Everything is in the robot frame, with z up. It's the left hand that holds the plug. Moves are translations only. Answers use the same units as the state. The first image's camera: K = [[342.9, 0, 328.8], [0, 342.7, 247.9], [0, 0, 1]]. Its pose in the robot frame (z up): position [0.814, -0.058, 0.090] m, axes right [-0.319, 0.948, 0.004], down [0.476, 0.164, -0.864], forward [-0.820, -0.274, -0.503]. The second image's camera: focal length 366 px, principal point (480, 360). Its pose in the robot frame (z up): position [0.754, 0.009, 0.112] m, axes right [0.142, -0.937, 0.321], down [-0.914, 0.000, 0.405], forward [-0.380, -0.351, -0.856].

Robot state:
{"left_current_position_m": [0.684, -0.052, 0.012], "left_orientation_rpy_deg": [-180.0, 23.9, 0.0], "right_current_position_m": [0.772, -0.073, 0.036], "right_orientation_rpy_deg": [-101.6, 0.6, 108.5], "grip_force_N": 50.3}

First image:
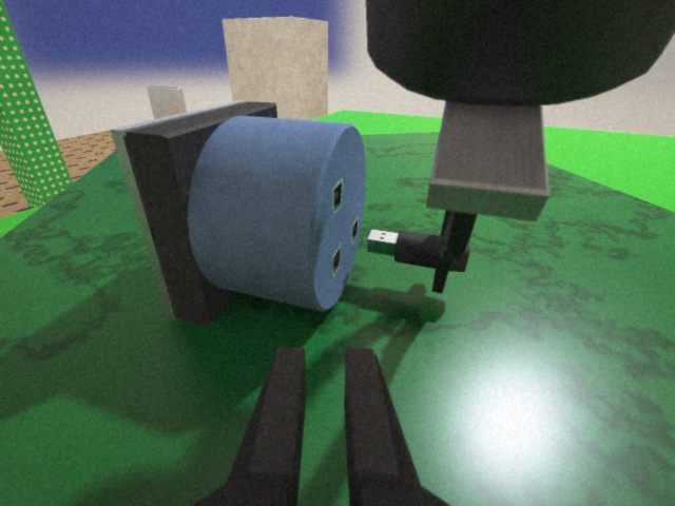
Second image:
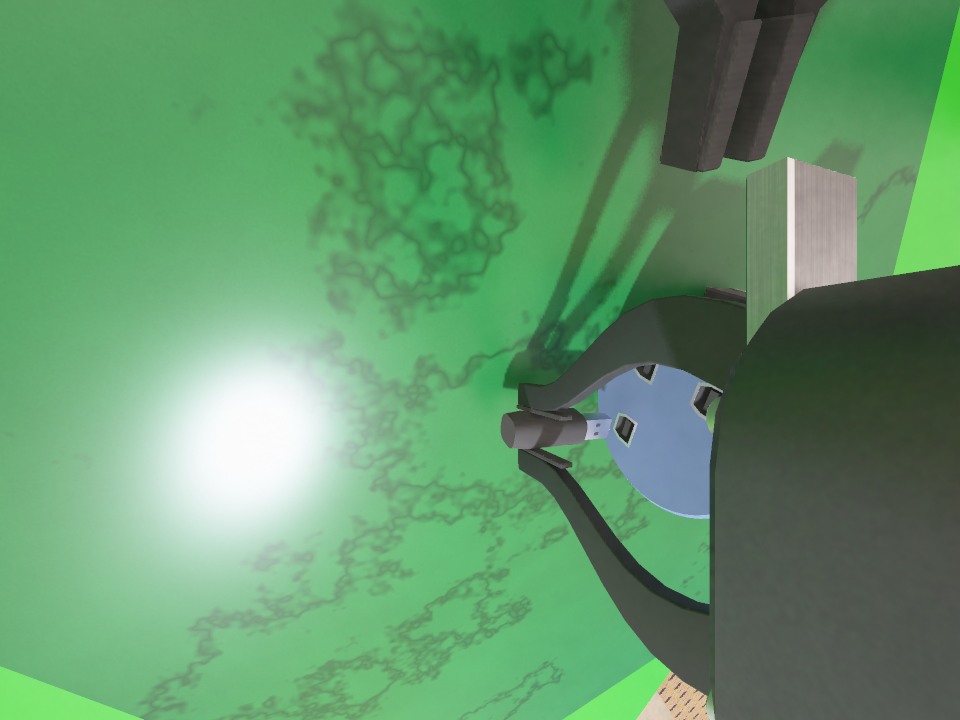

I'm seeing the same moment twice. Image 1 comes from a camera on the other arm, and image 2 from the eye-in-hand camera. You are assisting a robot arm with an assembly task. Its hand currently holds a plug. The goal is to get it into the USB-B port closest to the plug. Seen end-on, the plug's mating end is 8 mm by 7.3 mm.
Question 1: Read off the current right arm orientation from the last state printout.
[-101.6, 0.6, 108.5]
